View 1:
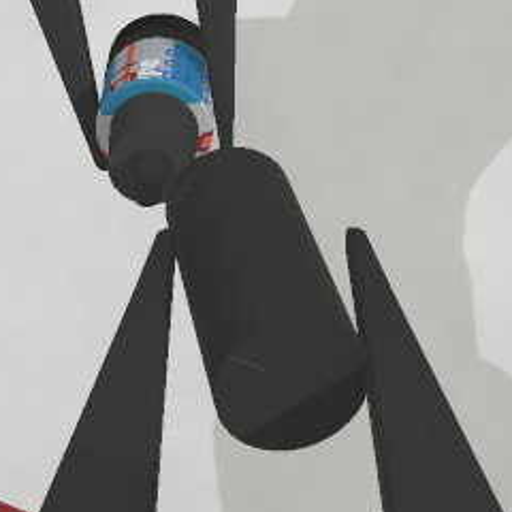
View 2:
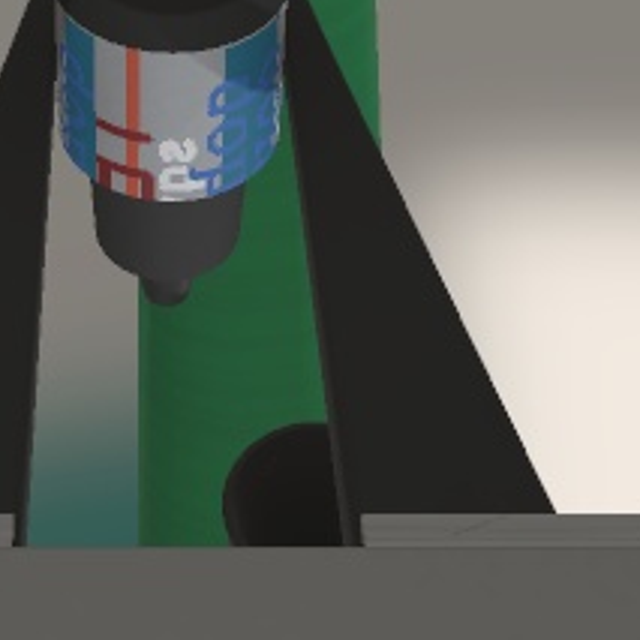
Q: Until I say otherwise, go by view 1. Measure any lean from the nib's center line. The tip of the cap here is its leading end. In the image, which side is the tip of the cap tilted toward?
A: Left

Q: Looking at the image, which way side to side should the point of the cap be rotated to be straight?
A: Right

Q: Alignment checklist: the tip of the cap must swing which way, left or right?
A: right

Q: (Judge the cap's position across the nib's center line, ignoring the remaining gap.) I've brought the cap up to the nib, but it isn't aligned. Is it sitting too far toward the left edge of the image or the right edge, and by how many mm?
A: The right edge, 11.4 mm

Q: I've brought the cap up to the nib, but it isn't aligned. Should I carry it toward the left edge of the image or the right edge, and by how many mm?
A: The left edge, 11.4 mm

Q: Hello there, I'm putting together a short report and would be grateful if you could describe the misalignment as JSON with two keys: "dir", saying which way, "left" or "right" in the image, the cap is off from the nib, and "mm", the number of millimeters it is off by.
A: {"dir": "right", "mm": 11.4}

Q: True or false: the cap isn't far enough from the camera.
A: True
